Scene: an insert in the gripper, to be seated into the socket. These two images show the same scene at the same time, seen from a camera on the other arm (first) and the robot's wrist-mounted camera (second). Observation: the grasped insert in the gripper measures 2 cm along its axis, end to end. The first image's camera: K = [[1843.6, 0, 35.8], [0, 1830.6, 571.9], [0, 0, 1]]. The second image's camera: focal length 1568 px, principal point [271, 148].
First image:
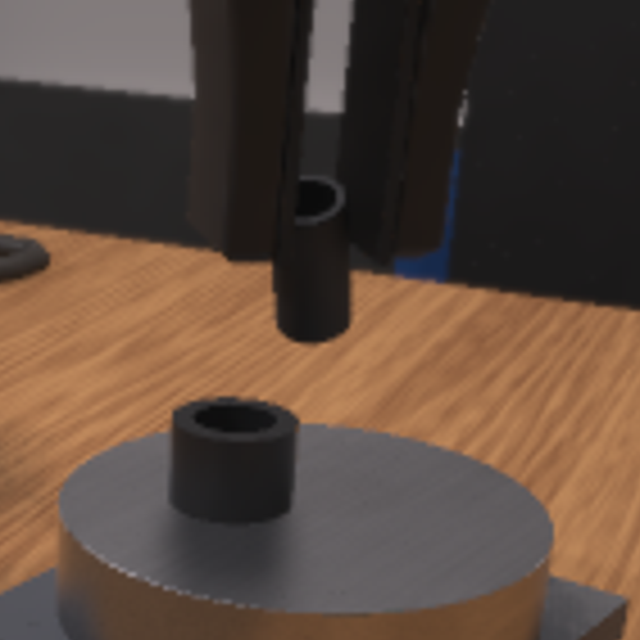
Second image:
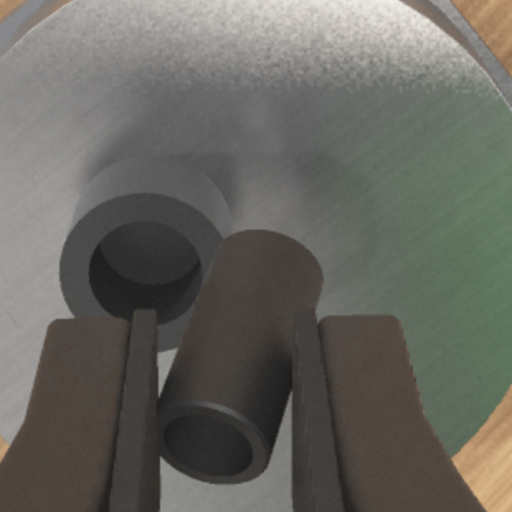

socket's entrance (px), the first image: [235, 418]
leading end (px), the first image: [313, 318]
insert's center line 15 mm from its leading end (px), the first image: [308, 231]
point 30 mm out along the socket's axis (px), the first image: [248, 194]
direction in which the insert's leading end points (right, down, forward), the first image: [0.16, 0.64, 0.76]
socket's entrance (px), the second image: [145, 274]
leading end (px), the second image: [268, 271]
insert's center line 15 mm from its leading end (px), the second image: [225, 396]
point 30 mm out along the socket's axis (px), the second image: [122, 418]
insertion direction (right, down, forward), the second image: [-0.02, -0.30, 0.95]
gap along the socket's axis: 11.7 mm
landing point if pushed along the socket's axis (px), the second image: [266, 225]
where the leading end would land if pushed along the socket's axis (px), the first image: [307, 401]
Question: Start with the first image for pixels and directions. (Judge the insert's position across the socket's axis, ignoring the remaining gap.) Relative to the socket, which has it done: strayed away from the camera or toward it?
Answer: away
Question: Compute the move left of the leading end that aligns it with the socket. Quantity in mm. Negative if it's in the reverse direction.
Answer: 9.4
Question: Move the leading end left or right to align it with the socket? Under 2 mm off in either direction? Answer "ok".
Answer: left
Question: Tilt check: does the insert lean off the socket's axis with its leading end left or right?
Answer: right
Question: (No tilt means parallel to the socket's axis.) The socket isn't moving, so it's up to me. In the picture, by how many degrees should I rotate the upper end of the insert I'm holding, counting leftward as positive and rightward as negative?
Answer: -6°
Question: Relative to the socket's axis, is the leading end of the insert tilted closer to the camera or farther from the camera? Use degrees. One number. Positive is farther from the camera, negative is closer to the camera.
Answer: 26
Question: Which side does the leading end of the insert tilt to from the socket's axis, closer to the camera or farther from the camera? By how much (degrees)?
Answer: 26 degrees farther
